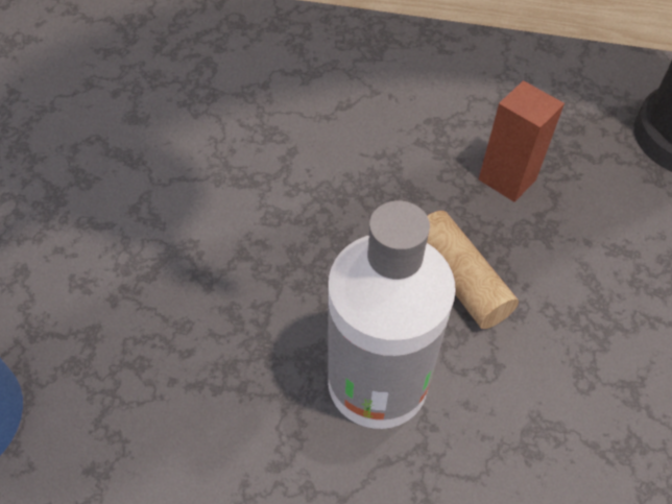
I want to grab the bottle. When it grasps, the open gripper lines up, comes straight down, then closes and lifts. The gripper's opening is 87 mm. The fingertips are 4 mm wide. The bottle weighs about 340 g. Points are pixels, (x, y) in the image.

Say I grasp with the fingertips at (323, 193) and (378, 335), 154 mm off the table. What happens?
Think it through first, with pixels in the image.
Way in: clear.
Between the pads: nothing. They close 7 mm to the side of it.
Answer: The fingers miss it, and close on air.
